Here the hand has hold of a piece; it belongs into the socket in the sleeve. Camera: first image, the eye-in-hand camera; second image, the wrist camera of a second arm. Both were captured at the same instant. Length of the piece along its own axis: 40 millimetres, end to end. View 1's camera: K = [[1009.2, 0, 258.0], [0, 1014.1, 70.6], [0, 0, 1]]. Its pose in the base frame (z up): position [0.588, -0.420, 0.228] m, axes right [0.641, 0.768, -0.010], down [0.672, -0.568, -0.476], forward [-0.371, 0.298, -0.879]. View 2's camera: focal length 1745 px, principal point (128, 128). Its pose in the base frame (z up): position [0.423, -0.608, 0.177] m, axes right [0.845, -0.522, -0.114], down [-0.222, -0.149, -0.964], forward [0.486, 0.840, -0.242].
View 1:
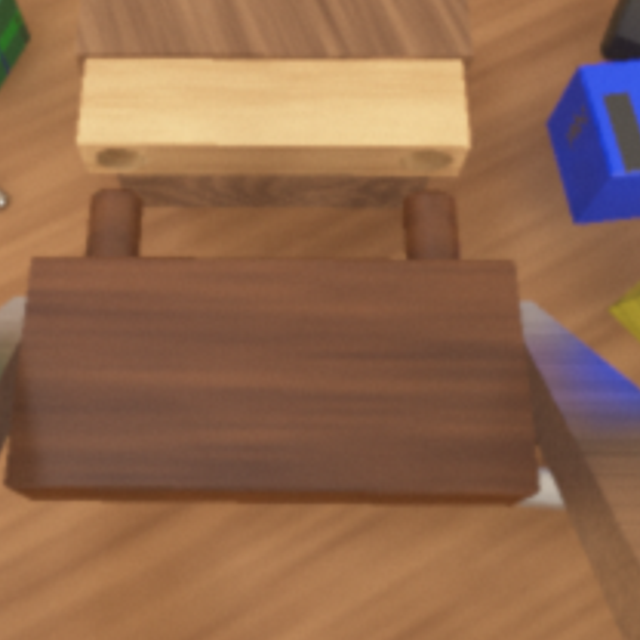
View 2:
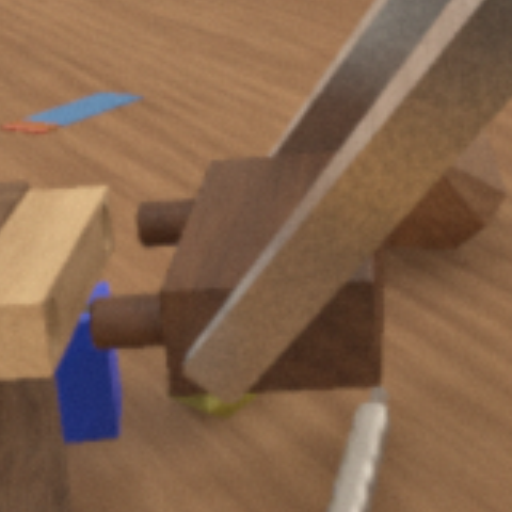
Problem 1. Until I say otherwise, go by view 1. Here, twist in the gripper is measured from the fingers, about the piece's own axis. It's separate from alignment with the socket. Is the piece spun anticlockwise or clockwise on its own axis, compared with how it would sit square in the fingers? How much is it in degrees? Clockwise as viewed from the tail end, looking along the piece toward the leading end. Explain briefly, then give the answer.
Across its leading end, its midline runs from (92, 196) to (454, 198)
Square in the fingers, that would run from (92, 196) to (454, 198)
So it's rolled about 0°
=> 0 deg
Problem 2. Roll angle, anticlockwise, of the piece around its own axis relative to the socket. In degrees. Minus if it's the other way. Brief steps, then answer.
Across its leading end, its midline runs from (92, 196) to (454, 198)
Matched to the socket, that would run from (92, 196) to (454, 198)
So it's rolled about 0°
=> 0
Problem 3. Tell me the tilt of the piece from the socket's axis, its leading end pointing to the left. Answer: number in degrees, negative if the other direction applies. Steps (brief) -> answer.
Leading end at (272, 197)
30 mm back along its center line: (271, 414)
If it were straight, that would be at (271, 414)
The difference has a component of 0.0 px to the left
At about 7.68 px/mm, that's 0.0 / 7.68 = 0.0 mm
Its tail end leans asin(0.0 / 30) = 0° that way
=> 0
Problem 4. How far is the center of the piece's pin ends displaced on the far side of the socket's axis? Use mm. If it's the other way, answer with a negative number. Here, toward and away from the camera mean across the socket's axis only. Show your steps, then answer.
View 1: leading end at (272, 197), socket at (272, 160)
View 2: leading end at (118, 270), socket at (82, 272)
Let g be the gap along the axis, d the offset away from view 1's camera, and s the offset to the right in view 1
s ≈ 0.0 mm
In view 1 it looks 5.3 mm out along the axis: 0.92 g + 0.4 d = 5.3
In view 2 it looks 0.0 mm across the axis (down is positive): 0.95 d - 0.32 s = 0.0
Solving: g = 5.8 mm, d = 0.0 mm
=> 0.0
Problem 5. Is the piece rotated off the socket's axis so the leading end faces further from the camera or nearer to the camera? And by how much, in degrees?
0 deg
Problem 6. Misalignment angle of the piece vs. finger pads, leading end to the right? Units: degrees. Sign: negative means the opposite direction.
0
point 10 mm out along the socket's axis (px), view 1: (272, 225)
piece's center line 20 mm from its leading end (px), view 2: (247, 262)
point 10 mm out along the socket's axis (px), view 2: (145, 268)
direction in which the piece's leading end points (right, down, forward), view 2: [-0.98, 0.07, 0.18]
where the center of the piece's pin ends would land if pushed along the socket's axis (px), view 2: (82, 272)
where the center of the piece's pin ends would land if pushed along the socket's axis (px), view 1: (272, 160)
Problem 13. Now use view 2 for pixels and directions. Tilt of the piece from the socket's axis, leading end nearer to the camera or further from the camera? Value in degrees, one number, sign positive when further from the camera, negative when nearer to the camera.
0
